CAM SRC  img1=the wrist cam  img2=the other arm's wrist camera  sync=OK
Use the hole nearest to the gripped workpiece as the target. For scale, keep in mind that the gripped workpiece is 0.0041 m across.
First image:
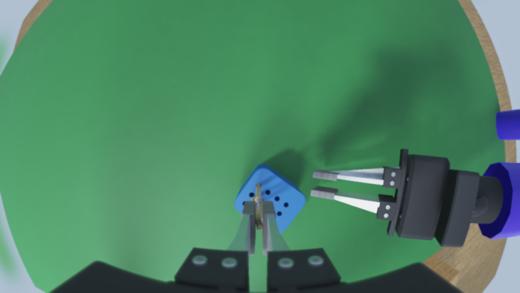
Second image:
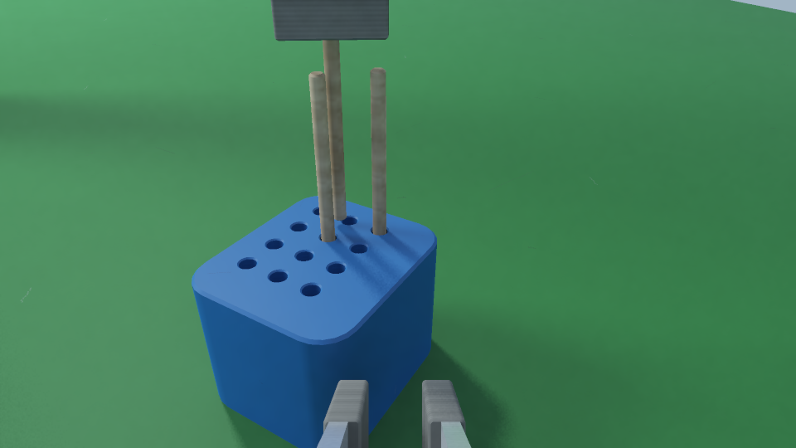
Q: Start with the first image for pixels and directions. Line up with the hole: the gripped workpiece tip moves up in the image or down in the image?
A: up

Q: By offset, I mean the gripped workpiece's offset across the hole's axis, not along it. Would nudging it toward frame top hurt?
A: No

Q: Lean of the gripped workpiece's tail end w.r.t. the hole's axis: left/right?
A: right
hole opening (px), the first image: [251, 194]
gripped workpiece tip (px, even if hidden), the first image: [253, 198]
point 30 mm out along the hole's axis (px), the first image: [250, 204]
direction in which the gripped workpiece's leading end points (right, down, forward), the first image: [-0.09, 0.01, 1.00]
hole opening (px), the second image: [349, 220]
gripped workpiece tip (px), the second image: [339, 218]
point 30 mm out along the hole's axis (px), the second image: [345, 130]
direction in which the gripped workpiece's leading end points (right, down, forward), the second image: [-0.02, 0.80, 0.60]
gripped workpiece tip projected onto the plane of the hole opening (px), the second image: [340, 223]
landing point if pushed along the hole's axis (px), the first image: [253, 197]

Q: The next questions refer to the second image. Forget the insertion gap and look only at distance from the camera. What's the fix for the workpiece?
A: Move it away from the camera.

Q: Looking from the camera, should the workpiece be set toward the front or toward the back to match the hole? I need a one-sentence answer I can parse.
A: It should be set toward the back.
